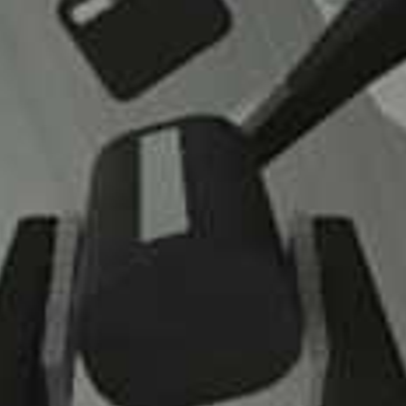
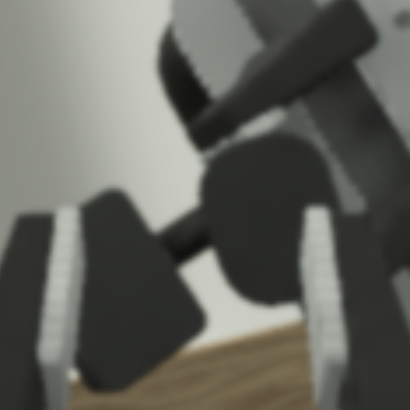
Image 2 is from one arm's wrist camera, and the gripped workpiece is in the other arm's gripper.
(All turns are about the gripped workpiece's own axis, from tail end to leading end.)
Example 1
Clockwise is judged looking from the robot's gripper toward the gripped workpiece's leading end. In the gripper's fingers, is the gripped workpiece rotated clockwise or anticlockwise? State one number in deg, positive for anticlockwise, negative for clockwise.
15.0

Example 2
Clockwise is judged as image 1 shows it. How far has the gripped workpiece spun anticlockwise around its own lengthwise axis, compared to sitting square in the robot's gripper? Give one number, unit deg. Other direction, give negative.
15.0

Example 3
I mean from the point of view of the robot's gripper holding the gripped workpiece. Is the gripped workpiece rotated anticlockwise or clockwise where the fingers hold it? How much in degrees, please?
Anticlockwise, 15.0°

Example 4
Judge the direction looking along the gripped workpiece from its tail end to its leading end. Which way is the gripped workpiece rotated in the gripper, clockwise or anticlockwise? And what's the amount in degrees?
Anticlockwise, 15.0°
